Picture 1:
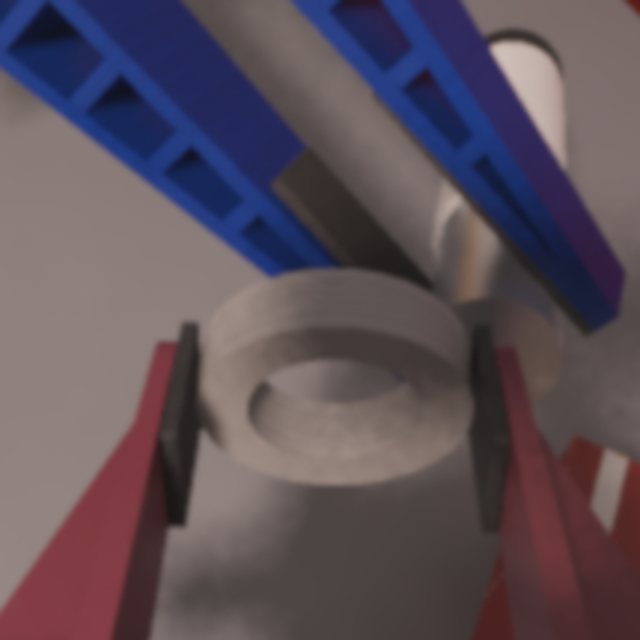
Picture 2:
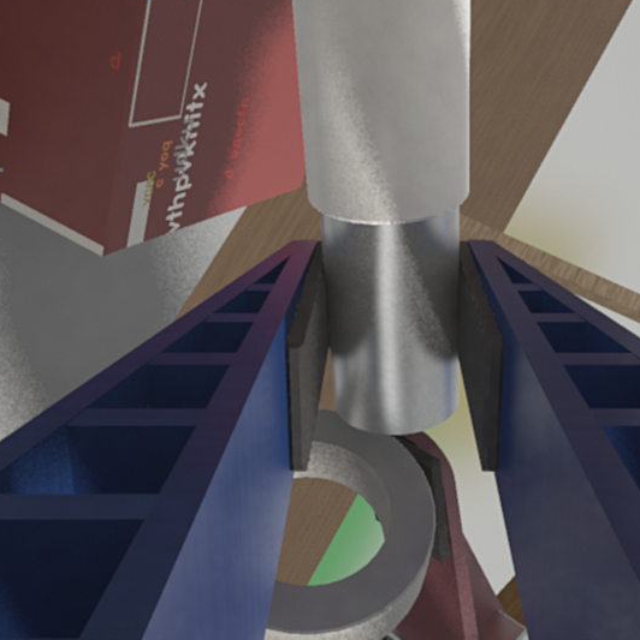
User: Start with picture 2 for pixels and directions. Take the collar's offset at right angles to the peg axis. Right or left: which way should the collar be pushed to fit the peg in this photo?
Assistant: It should be pushed to the right.
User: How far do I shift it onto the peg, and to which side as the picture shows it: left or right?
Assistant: 12.8 mm to the right
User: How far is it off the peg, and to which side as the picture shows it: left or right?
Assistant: 12.8 mm to the left
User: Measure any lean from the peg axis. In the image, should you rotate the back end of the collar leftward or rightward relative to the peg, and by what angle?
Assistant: Rightward, 6°
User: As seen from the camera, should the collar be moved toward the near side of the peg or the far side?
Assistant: far
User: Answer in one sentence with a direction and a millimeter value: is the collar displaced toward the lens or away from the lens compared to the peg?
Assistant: It is displaced 14.9 mm toward the lens.
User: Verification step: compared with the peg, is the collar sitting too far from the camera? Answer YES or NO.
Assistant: NO
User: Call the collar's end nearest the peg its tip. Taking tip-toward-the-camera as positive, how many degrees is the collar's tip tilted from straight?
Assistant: 19 degrees
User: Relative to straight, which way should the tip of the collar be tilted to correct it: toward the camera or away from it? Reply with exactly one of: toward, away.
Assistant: away
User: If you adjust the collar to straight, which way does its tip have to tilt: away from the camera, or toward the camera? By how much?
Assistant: Away from the camera, 19 degrees
